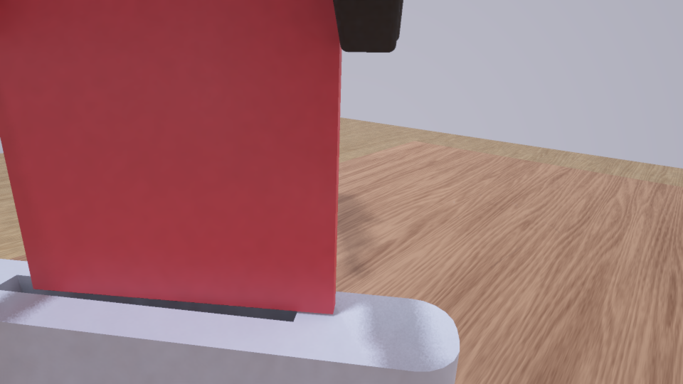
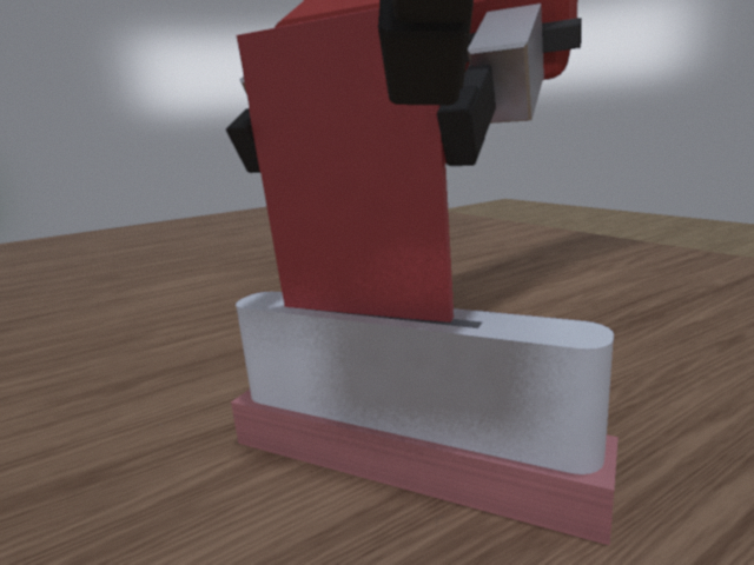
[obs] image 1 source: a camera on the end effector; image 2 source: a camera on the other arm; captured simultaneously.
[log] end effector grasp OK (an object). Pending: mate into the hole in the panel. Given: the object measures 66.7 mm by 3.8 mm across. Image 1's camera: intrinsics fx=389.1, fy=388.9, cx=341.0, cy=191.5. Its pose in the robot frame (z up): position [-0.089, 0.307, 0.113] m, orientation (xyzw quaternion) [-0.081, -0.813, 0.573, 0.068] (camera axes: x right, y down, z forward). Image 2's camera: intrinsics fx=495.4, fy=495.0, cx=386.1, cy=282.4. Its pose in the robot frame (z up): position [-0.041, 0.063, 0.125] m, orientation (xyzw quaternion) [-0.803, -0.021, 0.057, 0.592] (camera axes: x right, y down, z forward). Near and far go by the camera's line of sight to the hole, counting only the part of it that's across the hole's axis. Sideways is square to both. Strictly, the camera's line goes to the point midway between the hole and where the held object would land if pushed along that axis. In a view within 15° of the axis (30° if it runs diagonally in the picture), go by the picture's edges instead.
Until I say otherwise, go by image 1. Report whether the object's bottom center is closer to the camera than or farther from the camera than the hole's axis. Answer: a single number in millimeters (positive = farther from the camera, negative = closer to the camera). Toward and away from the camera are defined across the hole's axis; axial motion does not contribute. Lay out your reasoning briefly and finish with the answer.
Image 1: bottom at (182, 297), hole at (143, 296)
Image 2: bottom at (363, 312), hole at (386, 314)
Let g be the gap along the axis, d the offset away from image 1's camera, and s the offset to the right in image 1
s ≈ 7.5 mm
In image 1 it looks -2.2 mm out along the axis: 0.86 g + 0.52 d - 0.02 s = -2.2
In image 2 it looks 1.5 mm out along the axis: 0.94 g - 0.35 d - 0.05 s = 1.5
Solving: g = 0.3 mm, d = -4.5 mm
=> -4.5
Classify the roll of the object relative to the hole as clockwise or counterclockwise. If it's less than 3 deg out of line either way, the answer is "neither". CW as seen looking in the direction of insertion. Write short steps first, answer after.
Across its bottom, its midline runs from (40, 285) to (334, 309)
Matched to the hole, that would run from (45, 282) to (333, 312)
So it's rolled about 2° counterclockwise
=> neither
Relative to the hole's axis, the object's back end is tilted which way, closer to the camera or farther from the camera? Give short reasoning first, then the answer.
If it were straight, the object would be seen about 58° from end-on
It's seen about 60° from end-on
Its back end leans 60 - 58 = 2° farther from the camera, so its bottom points closer to the camera
=> Farther
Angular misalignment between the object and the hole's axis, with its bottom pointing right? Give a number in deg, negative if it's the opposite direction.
-2
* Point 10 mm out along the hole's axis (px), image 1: (136, 255)
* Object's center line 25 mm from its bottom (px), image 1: (171, 186)
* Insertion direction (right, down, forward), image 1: [-0.02, 0.94, 0.33]
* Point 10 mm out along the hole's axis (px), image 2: (384, 288)
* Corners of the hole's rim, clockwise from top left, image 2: (301, 308), (310, 303), (483, 321), (478, 328)
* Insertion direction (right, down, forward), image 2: [0.07, 0.95, 0.29]
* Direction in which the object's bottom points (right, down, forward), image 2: [0.09, 0.94, 0.34]
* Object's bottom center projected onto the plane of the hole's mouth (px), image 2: (363, 313)
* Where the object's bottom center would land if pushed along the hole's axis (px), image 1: (182, 298)
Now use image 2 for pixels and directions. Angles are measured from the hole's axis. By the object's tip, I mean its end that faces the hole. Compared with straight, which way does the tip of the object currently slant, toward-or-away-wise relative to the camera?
Away from the camera
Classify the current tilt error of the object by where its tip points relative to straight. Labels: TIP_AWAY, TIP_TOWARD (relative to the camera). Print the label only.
TIP_AWAY
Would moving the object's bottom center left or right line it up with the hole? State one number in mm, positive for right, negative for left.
8.0
